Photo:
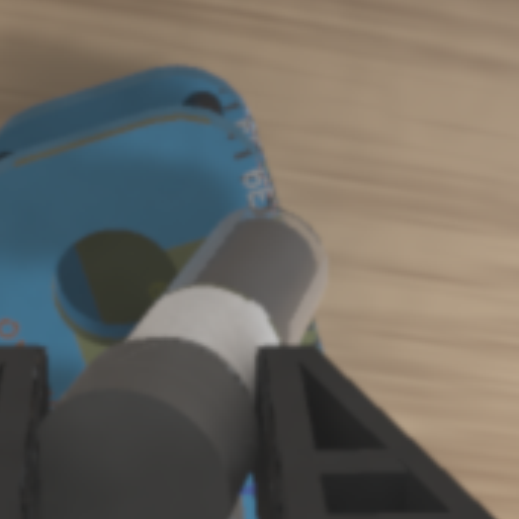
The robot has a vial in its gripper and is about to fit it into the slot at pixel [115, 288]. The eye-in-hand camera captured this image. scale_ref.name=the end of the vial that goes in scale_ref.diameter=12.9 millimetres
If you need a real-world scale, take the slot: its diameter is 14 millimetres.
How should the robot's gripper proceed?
Swing the vial's back end 17° right, pivoting on its tip. Move the vial 16.2 mm left and 5.4 mm away from the camera. Then slide it straight in.
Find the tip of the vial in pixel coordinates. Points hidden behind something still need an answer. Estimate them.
(268, 263)
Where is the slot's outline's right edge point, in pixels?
(179, 284)
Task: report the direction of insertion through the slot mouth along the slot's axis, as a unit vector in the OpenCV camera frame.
[0.00, -0.34, 0.94]
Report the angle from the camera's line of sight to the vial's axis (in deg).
23°
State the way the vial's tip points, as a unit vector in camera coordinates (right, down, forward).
[0.28, -0.33, 0.90]
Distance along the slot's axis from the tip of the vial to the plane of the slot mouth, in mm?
9.8 mm
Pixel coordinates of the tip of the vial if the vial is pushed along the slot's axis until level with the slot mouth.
(261, 231)
